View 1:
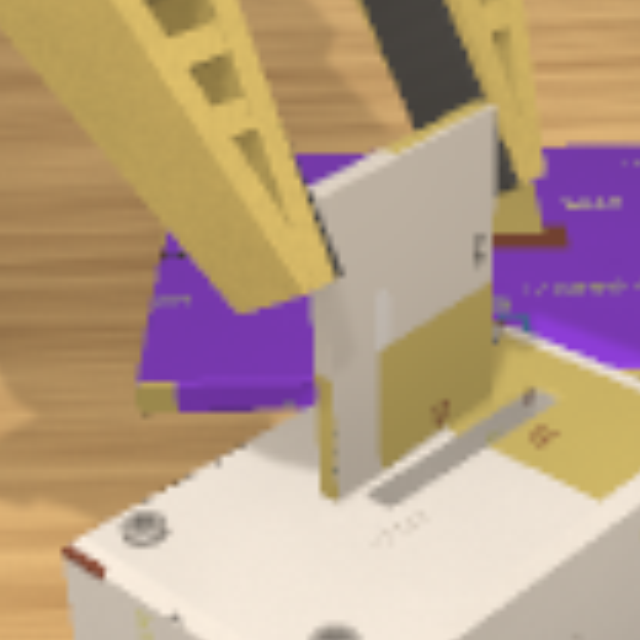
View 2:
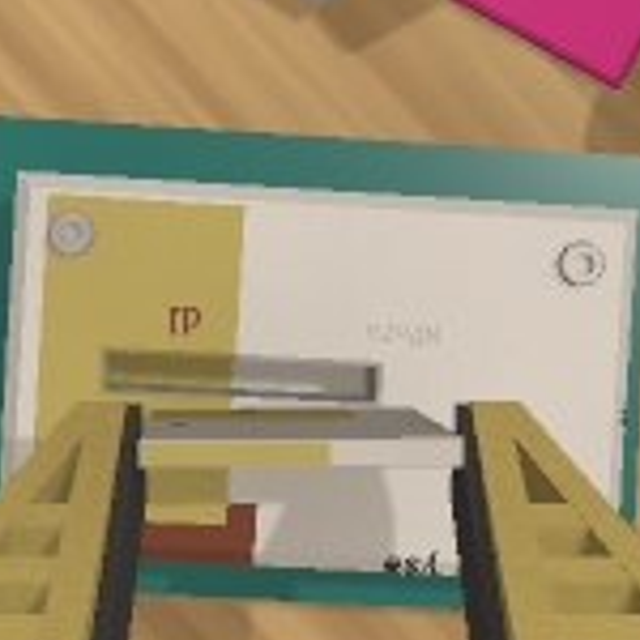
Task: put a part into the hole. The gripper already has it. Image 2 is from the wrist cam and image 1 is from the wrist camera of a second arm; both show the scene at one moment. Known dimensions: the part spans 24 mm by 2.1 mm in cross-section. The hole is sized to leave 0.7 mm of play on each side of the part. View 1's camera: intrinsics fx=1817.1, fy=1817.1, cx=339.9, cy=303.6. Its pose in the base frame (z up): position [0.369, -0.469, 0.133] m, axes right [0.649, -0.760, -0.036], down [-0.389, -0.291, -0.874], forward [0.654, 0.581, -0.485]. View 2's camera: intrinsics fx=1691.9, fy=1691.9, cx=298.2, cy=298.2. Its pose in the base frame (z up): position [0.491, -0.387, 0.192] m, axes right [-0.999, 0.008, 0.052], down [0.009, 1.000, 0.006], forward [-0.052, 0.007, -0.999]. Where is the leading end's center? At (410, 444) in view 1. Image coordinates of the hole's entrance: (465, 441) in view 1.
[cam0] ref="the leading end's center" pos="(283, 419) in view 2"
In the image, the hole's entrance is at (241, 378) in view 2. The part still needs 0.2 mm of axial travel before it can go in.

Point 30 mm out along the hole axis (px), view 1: (465, 161)
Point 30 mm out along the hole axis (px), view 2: (248, 399)
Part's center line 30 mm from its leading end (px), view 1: (404, 164)
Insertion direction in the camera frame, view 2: [-0.05, -0.01, 1.00]
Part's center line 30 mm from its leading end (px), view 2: (301, 450)
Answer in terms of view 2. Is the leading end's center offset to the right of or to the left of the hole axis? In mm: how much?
Right, 4 mm
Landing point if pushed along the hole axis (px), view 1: (410, 445)
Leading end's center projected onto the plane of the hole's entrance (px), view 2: (283, 419)
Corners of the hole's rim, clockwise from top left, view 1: (363, 490), (533, 383), (560, 395), (390, 504)
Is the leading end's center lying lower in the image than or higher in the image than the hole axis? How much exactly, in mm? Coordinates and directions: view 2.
Lower, 4 mm
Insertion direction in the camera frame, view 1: [0.04, 0.87, 0.48]
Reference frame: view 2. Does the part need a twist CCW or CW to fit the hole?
It needs a 3° twist CW.
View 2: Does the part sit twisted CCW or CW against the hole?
It sits twisted 3° CCW.
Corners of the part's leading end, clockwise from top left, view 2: (153, 408), (412, 407), (412, 430), (153, 431)
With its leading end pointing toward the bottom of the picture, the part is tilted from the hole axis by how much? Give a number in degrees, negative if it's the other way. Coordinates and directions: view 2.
0
